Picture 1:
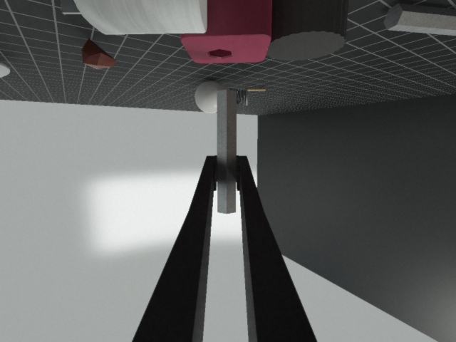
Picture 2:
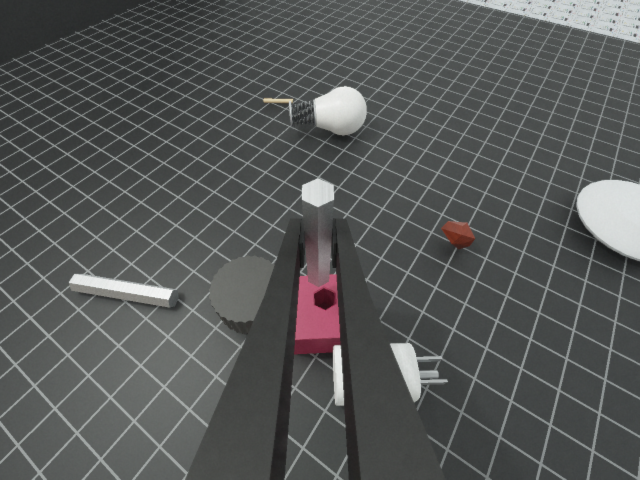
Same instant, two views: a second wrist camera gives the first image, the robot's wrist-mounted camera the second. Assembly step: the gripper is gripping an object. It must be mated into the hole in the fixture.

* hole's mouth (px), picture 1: [220, 54]
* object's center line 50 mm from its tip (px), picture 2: [318, 229]
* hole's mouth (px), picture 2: [324, 298]
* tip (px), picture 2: [318, 276]
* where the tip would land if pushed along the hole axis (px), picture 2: [318, 291]
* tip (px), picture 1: [226, 92]
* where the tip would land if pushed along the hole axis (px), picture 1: [226, 56]
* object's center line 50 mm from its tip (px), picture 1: [226, 171]
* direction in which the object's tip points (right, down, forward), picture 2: [0.00, 0.52, 0.86]
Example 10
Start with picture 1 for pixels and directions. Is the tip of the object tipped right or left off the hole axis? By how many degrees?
0°
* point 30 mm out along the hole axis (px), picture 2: [325, 276]
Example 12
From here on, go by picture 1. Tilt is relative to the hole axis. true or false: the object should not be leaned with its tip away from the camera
true
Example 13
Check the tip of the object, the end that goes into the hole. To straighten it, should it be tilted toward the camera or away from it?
Toward the camera
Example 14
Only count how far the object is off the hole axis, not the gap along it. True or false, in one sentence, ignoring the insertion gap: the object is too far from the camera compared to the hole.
True, it is too far from the camera.
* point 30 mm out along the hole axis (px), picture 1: [220, 106]
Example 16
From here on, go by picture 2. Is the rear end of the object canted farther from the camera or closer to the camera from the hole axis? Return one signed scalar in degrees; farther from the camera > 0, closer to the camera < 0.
-3
